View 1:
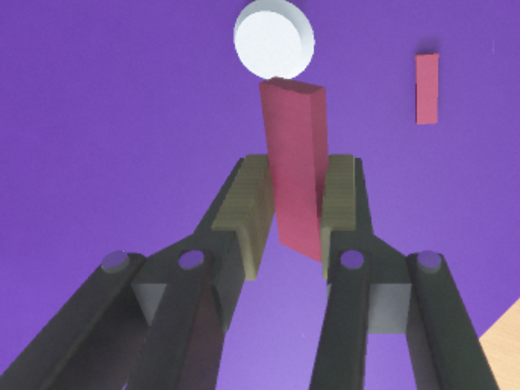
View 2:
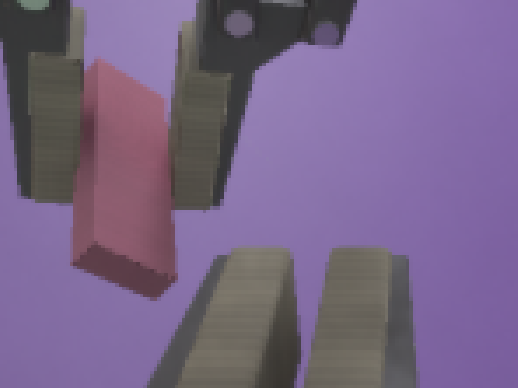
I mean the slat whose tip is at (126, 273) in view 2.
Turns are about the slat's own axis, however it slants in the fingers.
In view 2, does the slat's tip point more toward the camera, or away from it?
toward

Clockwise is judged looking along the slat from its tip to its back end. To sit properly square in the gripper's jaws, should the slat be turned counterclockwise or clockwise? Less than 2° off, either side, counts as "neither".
counterclockwise

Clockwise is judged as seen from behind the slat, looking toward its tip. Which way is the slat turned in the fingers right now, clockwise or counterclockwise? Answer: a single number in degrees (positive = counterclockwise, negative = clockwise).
32
